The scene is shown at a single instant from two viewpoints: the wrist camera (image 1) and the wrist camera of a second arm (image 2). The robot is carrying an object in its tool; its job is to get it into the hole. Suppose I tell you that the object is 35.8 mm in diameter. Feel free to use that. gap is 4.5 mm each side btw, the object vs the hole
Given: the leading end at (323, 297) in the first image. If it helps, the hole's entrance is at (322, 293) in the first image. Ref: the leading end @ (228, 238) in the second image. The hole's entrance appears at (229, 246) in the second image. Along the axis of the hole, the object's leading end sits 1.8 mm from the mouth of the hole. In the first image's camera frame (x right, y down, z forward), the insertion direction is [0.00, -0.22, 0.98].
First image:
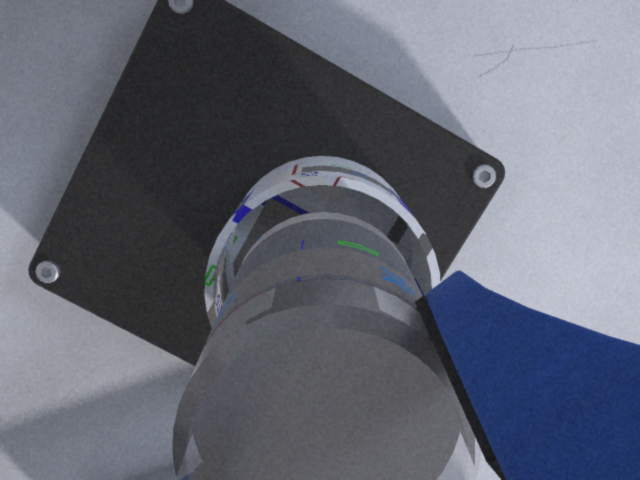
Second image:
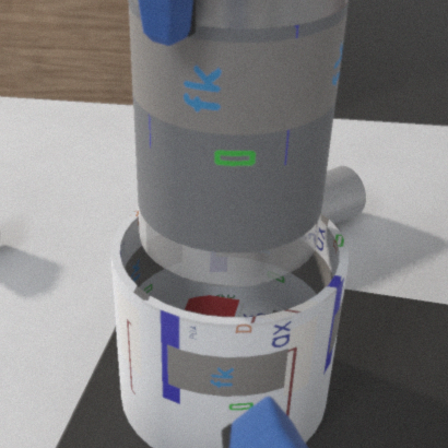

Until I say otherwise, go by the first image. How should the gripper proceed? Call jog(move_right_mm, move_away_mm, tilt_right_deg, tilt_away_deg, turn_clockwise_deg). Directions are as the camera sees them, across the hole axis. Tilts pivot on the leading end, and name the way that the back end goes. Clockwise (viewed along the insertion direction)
jog(-0.2, -0.3, 0, 0, 0)

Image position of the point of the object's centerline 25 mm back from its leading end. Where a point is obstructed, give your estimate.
(324, 342)

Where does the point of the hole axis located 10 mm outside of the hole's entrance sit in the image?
(322, 309)

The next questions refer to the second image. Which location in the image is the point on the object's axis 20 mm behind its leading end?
(231, 150)

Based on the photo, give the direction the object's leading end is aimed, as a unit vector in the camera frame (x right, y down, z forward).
[-0.01, 0.78, 0.62]

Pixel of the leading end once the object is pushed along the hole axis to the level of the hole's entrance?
(227, 246)

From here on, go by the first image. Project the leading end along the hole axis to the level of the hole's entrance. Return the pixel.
(323, 295)
